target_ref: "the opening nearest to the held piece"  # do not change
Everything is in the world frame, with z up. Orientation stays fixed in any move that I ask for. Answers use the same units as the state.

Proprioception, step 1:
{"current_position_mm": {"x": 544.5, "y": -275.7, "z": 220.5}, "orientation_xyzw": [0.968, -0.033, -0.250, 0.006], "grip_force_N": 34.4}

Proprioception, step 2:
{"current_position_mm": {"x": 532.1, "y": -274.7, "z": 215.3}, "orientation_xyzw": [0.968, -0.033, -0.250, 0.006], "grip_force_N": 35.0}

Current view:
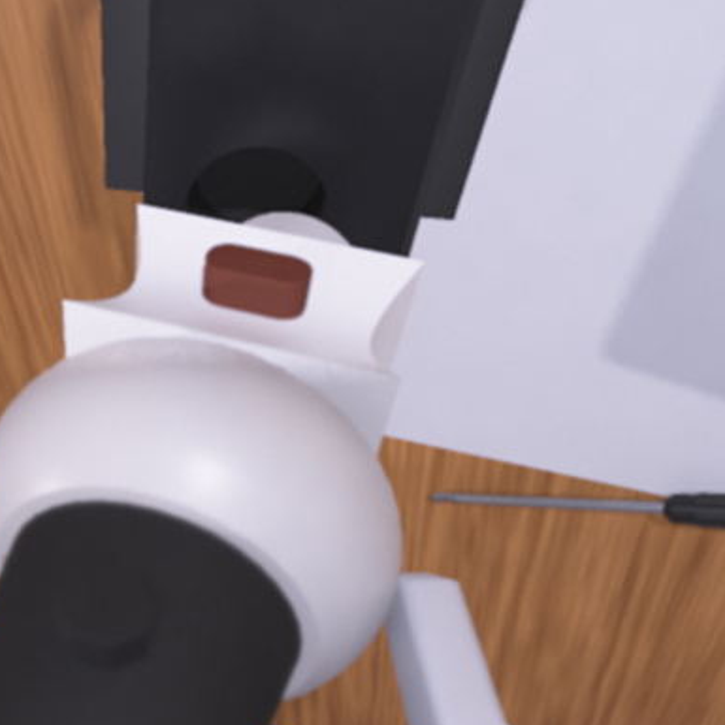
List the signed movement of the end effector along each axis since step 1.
{"x": -12.4, "y": 1.0, "z": -5.2}
